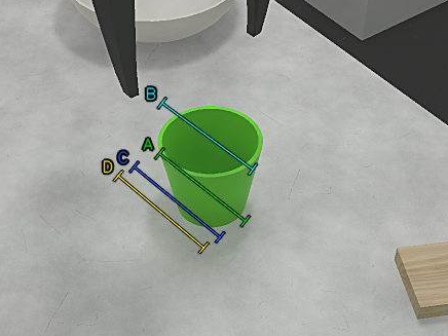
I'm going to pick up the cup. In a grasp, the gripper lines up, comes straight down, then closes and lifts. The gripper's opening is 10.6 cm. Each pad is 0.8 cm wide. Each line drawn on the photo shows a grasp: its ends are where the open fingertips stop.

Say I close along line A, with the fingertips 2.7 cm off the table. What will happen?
It's held firmly, and lifts cleanly.
